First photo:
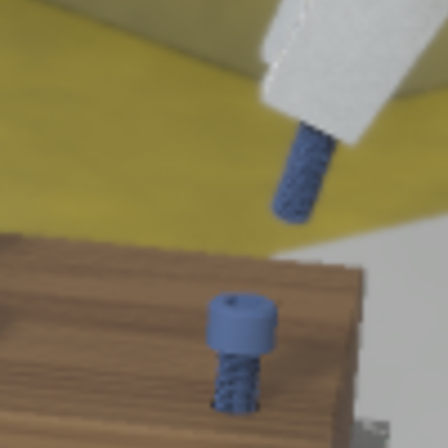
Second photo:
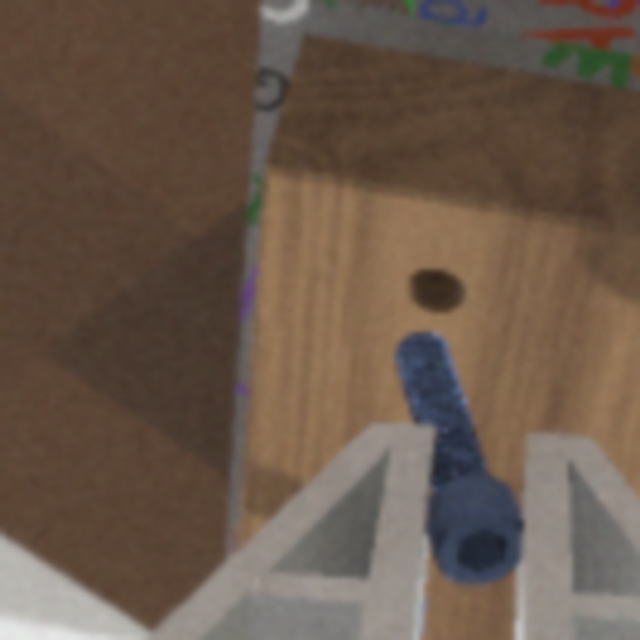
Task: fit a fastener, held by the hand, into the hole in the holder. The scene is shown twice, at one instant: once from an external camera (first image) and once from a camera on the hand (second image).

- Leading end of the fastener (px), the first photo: (290, 213)
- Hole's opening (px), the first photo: (259, 301)
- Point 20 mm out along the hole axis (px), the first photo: (276, 97)
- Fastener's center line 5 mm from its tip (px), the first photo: (305, 170)
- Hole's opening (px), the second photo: (436, 290)
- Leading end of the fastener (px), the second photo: (421, 352)
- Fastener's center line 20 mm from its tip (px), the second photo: (472, 519)
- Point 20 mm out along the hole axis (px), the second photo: (396, 485)
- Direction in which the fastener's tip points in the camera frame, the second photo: [-0.20, -0.51, 0.84]
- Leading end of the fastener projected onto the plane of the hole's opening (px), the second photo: (437, 269)
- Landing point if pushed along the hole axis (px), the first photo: (283, 303)
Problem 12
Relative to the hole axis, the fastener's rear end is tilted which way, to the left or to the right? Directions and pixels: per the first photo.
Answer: Right
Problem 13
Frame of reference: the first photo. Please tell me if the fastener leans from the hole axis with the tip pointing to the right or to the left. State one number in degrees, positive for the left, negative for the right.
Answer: 12
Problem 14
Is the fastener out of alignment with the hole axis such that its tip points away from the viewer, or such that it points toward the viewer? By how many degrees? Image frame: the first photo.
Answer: Away, 17°
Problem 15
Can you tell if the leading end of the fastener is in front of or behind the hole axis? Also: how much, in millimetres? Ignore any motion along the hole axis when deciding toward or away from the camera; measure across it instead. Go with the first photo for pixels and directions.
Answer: 0.0 mm
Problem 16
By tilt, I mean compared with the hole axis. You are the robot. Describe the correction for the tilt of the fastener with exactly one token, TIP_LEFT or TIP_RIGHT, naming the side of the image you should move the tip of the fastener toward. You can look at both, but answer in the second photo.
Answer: TIP_RIGHT
